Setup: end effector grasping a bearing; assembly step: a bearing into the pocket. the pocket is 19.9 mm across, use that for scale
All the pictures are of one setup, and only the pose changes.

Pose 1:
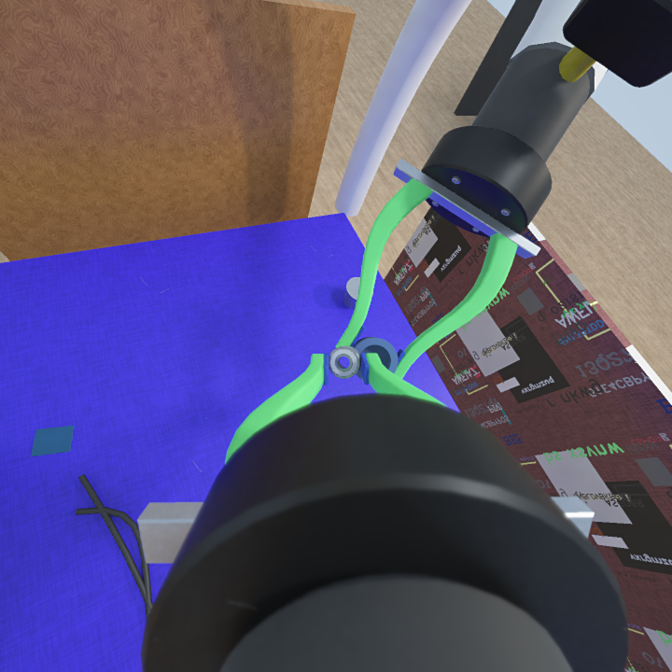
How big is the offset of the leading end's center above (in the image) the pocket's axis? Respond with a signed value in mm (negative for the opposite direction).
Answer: 0.1
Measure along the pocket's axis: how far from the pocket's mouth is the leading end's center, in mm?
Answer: Hard to tell from nearly end-on: about 0 to 16 mm. A look from the side would help.

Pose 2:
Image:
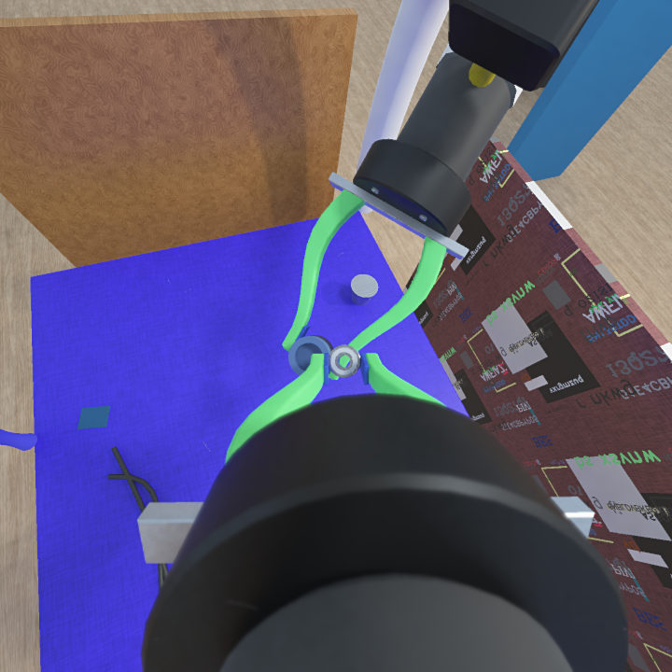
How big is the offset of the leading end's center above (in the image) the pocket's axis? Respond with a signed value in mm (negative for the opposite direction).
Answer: 0.5
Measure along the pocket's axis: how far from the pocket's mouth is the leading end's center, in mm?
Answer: Hard to tell from nearly end-on: about 14 to 37 mm. A look from the side would help.

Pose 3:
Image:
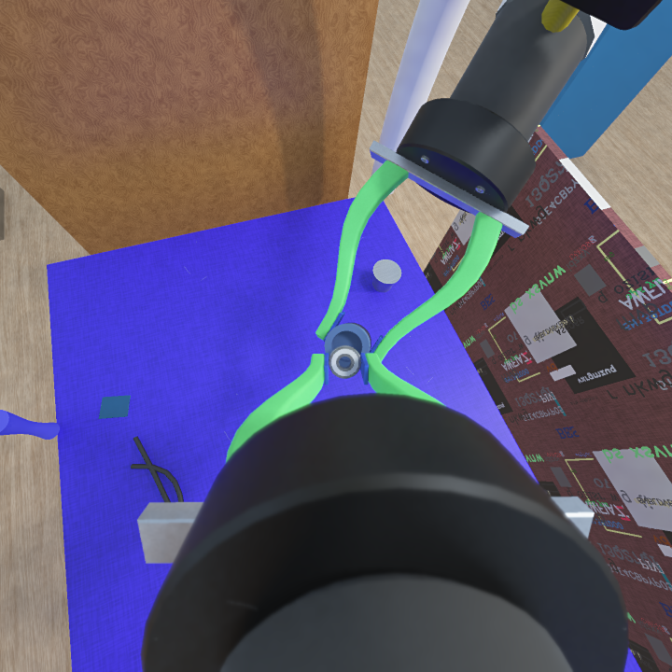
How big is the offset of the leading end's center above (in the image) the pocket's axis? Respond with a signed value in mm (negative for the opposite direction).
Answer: -7.9
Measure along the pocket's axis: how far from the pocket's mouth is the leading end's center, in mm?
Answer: Hard to tell from nearly end-on: about 2 to 23 mm. A look from the side would help.

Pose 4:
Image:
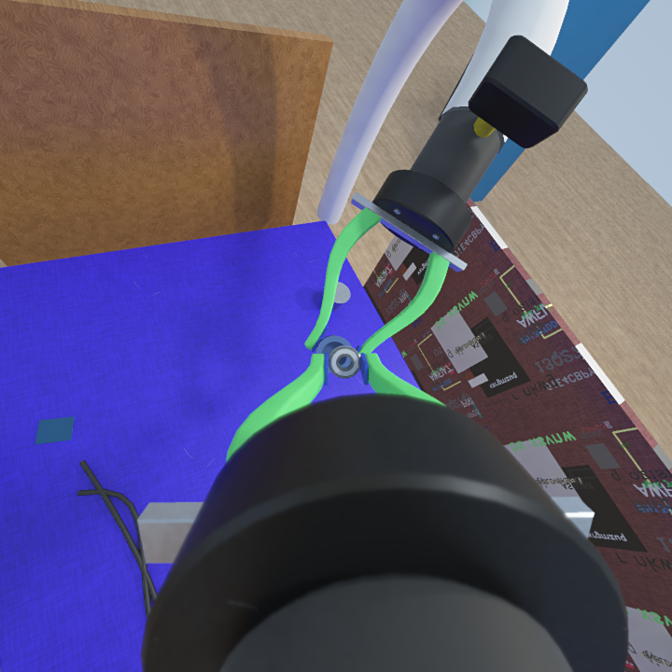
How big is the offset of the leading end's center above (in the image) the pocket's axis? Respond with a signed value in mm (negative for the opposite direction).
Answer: 0.1
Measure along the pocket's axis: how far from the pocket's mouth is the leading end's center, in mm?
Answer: Hard to tell from nearly end-on: about 42 to 67 mm. A look from the side would help.

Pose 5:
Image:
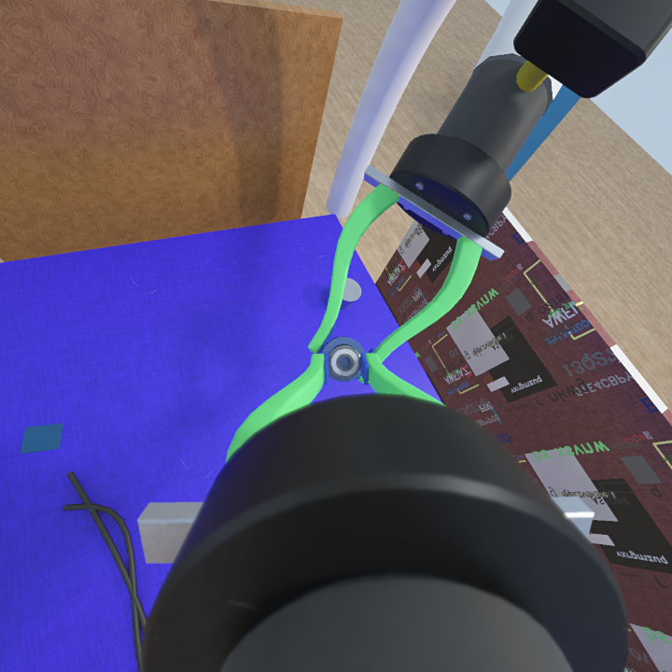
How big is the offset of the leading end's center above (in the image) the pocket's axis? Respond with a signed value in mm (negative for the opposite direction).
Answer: 0.0
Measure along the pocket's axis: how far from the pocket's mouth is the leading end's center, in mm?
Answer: Hard to tell from nearly end-on: about 3 to 24 mm. A look from the side would help.

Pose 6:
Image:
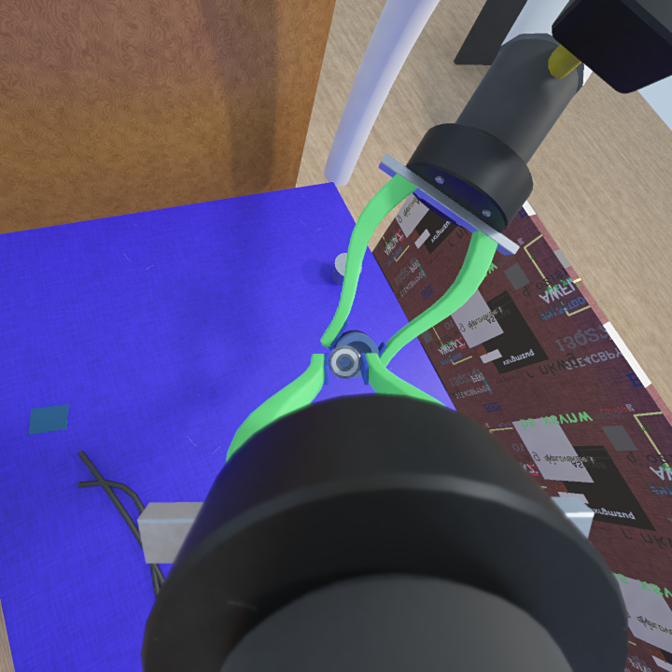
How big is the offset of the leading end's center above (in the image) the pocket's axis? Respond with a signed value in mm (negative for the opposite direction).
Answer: -0.5
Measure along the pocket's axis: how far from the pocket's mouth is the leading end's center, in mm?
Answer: Hard to tell from nearly end-on: about 5 to 27 mm. A look from the side would help.
